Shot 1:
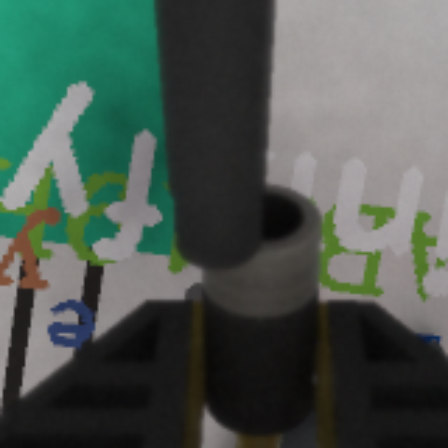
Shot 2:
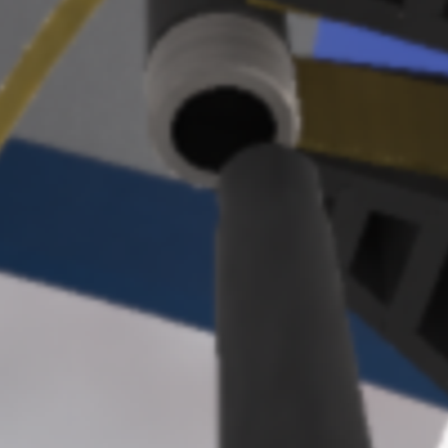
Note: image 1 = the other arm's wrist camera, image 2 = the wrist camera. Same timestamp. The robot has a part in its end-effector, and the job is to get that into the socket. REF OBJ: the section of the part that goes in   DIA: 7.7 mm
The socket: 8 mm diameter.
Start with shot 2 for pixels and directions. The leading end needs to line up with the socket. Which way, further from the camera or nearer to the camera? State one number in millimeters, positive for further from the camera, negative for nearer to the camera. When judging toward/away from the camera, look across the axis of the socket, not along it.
-5.1
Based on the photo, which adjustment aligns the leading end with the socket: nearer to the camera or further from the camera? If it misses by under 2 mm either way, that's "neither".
nearer
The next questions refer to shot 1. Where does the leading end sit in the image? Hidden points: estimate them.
(218,244)
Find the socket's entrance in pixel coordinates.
(261,216)
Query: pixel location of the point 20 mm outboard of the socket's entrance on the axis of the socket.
(263,24)
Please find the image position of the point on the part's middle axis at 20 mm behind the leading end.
(215,48)
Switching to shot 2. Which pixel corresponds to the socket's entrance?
(223,130)
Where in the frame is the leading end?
(268,183)
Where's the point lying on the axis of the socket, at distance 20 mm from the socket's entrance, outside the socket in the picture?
(235,301)
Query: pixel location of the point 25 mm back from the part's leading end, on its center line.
(290,406)
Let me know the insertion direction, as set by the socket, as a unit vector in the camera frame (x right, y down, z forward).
[-0.09, -0.60, 0.79]
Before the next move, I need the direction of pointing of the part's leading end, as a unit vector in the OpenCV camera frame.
[-0.09, -0.60, 0.79]
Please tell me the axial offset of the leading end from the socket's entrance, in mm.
0.2 mm
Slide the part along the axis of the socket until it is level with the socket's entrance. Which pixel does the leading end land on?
(268,182)
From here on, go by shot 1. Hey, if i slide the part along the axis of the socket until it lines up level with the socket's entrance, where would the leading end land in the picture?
(218,245)
